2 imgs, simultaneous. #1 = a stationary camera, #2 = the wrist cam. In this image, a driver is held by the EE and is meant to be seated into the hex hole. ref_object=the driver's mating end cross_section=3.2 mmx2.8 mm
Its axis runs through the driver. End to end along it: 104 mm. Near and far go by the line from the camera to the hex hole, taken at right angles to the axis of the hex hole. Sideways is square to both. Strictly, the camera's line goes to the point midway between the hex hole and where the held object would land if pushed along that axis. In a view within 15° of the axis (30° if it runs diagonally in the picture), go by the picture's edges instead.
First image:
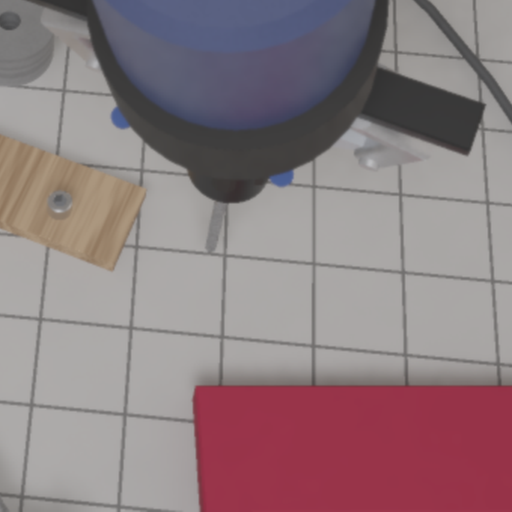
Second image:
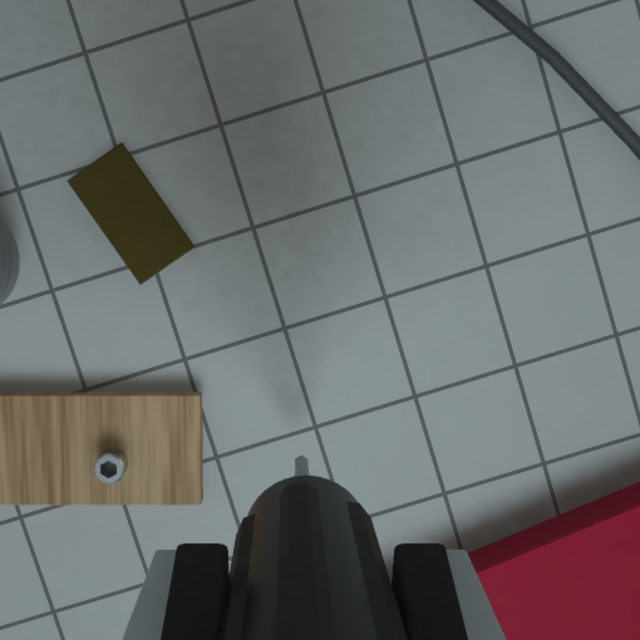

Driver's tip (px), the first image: (210, 248)
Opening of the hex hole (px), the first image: (59, 200)
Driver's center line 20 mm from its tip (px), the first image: (218, 211)
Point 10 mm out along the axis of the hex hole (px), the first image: (61, 182)
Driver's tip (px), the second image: (301, 461)
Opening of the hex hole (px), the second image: (108, 469)
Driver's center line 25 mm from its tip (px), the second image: (303, 500)
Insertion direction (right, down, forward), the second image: [0.00, -0.08, 1.00]
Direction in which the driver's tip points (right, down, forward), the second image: [0.00, -0.08, 1.00]
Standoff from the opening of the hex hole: 1 mm
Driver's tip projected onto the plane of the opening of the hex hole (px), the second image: (301, 460)
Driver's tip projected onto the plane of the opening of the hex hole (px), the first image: (210, 250)
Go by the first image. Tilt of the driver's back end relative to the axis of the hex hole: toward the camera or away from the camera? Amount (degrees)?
0°
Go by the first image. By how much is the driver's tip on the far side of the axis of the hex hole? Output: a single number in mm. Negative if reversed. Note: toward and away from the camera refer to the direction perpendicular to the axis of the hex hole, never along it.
-8
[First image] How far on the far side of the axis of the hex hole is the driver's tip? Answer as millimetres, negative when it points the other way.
-8
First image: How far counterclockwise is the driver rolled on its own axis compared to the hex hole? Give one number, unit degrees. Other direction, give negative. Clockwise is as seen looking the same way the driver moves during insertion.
0
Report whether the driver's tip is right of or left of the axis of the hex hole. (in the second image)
Right
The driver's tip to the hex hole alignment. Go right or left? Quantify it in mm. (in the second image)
39 mm left
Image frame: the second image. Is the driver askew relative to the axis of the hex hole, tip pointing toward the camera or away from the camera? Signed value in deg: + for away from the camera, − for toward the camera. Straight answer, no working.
0
